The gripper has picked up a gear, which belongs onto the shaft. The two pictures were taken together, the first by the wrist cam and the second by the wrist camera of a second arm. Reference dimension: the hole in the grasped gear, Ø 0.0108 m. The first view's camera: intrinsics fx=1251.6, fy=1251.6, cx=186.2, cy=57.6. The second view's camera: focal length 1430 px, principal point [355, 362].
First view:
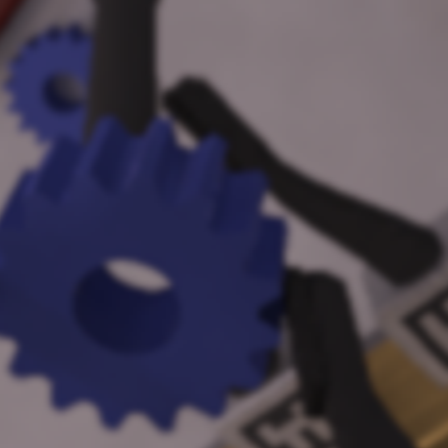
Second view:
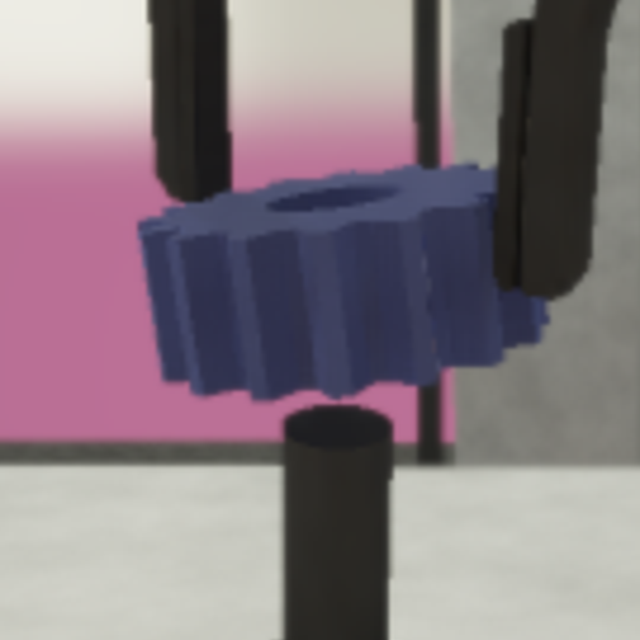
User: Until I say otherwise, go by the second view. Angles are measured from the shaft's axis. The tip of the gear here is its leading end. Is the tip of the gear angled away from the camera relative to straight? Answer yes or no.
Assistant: no
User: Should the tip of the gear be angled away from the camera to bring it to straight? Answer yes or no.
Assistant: yes
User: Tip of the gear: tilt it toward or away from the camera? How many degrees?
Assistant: Away, 7°
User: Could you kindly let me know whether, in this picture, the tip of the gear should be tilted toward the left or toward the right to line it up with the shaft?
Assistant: The tip should be tilted toward the left.
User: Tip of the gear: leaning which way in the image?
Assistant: Right
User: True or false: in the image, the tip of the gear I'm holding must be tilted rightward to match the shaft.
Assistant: False
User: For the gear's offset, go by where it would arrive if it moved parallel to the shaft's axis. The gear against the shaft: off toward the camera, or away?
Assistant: toward the camera
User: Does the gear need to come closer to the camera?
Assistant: No.
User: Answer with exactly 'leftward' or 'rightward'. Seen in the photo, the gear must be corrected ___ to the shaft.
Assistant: leftward
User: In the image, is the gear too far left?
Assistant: No
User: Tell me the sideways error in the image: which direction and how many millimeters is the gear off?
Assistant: Right, 1.2 mm
